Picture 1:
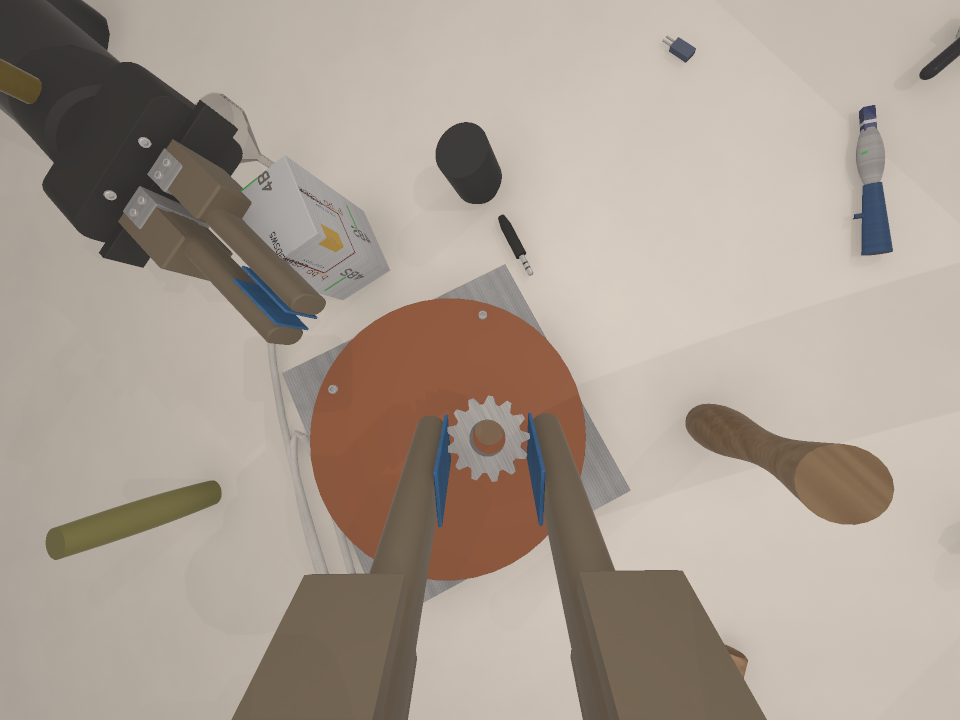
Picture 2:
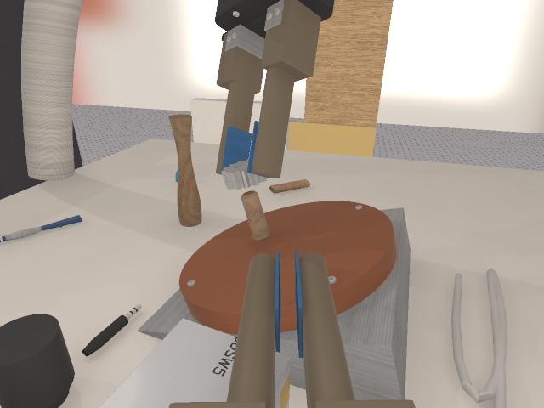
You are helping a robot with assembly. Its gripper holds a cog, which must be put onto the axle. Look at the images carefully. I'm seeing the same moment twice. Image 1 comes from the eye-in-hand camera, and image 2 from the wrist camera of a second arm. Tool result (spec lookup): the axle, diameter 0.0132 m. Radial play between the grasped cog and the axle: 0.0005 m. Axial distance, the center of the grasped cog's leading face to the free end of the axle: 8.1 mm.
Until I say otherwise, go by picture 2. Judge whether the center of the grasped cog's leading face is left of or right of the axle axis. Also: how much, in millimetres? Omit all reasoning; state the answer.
right, 2.1 mm
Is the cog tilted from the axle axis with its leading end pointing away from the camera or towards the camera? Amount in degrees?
away, 3°
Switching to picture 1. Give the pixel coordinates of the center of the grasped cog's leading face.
[489, 436]
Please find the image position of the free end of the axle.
[489, 430]
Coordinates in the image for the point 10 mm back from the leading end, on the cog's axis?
[487, 437]
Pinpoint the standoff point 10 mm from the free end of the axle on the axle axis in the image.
[489, 431]
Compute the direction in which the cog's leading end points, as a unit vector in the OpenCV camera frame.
[0.09, 0.17, 0.98]
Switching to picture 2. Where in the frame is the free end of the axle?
[248, 192]
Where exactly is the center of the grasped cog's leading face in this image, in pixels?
[247, 181]
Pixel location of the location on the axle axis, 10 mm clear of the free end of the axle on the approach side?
[244, 180]
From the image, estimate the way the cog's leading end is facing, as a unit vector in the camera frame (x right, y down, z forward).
[0.22, 0.91, 0.35]
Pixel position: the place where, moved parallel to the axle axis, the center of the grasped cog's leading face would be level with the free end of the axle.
[250, 191]
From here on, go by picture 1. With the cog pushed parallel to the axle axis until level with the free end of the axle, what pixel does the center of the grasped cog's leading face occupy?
[489, 436]
